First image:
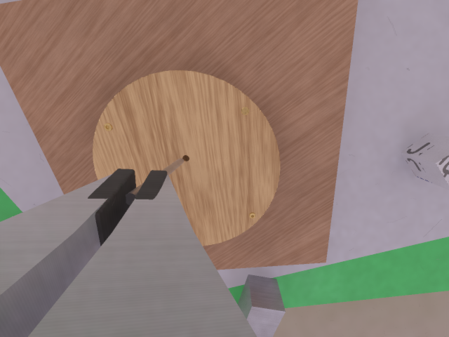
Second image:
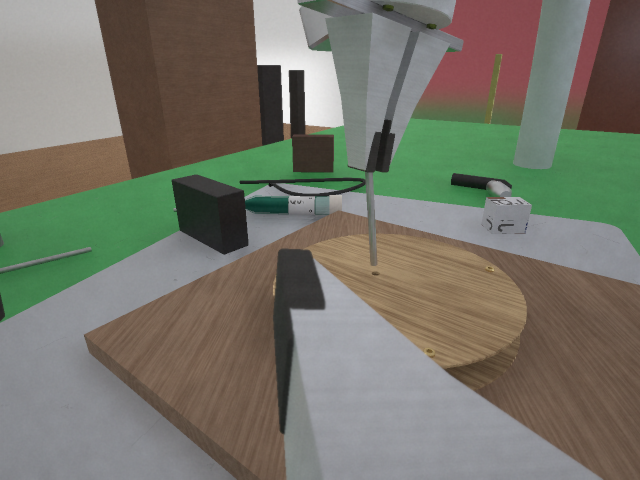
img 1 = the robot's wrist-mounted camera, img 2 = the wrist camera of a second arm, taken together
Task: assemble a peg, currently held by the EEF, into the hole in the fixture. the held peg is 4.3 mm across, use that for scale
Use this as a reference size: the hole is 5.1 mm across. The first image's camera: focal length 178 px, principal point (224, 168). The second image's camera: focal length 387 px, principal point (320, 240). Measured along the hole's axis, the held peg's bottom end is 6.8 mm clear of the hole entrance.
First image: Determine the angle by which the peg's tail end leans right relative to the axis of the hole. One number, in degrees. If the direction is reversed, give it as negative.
1
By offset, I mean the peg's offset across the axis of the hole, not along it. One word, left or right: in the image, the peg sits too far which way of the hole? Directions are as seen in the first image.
left
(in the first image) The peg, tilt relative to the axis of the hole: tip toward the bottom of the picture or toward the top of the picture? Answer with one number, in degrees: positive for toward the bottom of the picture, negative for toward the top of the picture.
8
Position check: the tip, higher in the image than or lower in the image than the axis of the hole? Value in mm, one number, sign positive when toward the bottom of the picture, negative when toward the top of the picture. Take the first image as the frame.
-0.3
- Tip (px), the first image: (180, 161)
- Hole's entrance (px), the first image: (185, 158)
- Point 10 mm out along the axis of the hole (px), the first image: (182, 162)
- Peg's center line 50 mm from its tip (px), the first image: (152, 182)
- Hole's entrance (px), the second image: (375, 273)
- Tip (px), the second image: (374, 264)
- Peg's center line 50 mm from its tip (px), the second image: (369, 181)
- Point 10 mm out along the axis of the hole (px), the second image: (376, 258)
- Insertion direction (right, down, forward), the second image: [0.00, 0.91, 0.41]
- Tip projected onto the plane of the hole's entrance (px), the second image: (373, 274)
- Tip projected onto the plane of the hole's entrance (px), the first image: (183, 158)
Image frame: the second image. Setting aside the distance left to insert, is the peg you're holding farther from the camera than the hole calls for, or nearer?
Nearer
